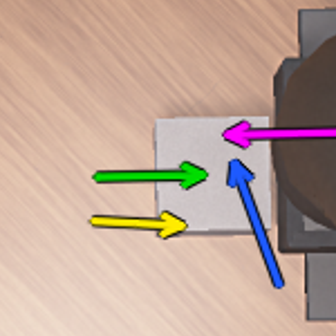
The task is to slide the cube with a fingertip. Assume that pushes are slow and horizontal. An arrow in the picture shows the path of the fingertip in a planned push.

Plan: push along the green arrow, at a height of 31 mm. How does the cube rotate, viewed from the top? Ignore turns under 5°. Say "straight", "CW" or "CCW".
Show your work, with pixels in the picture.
The push goes from (97, 177) to (202, 174).
In the picture, it goes mostly right.
The center of mass is at (211, 178). Projected to the push's height, it's at (212, 174).
The push's line passes through the center of mass.
Pushing right, through the center of mass, slides it with almost no turn.
Answer: straight
